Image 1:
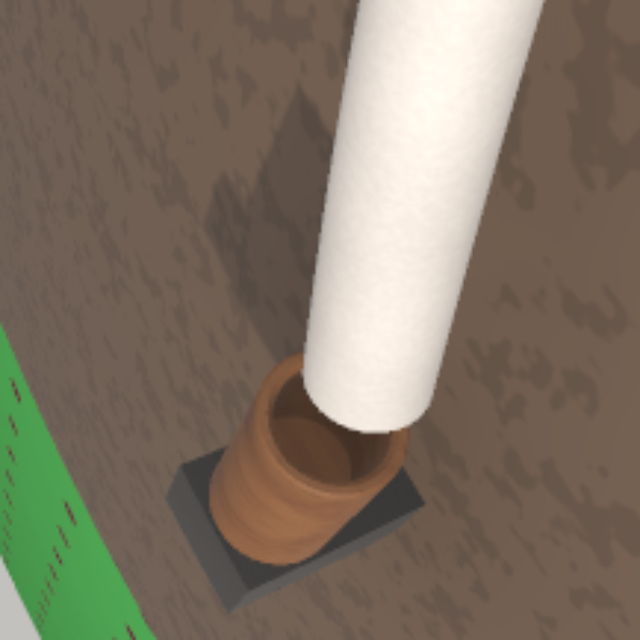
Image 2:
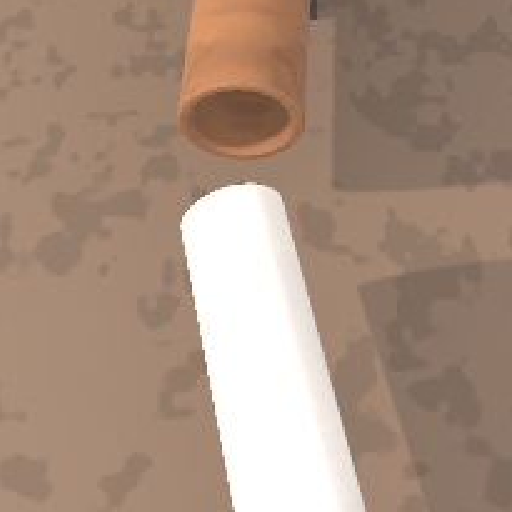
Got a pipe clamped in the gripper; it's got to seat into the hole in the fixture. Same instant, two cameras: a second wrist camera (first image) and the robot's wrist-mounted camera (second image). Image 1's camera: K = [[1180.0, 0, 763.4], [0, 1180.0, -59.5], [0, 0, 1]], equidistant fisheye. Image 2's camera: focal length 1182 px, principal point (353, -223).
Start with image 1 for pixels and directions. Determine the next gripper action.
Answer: Tilt the pipe's back end 11° to the right and 12° toward the bottom of the picture, pivoting on its tip. Then push it straight in.
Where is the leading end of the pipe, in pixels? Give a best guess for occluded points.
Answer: (368, 377)
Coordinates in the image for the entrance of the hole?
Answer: (334, 421)
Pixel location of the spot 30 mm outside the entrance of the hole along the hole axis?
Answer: (411, 319)
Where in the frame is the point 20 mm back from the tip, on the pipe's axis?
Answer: (393, 252)
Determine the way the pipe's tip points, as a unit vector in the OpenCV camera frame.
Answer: [-0.34, 0.82, 0.47]
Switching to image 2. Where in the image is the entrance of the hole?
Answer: (241, 124)
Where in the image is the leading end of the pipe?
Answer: (232, 216)
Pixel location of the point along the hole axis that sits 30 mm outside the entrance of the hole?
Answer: (222, 330)
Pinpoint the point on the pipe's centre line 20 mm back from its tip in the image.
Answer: (265, 360)
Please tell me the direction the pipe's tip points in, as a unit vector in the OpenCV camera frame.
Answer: [-0.28, -0.59, 0.76]
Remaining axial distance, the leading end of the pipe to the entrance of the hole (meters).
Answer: 0.014 m
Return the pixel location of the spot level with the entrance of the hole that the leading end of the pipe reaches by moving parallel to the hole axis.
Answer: (241, 124)
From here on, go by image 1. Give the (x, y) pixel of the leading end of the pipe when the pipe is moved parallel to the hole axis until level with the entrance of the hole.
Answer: (335, 420)
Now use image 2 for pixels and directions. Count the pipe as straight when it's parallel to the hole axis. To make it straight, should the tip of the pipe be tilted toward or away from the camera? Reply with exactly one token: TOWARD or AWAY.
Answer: TOWARD
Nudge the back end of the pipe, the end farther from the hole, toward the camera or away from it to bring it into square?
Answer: Away from it
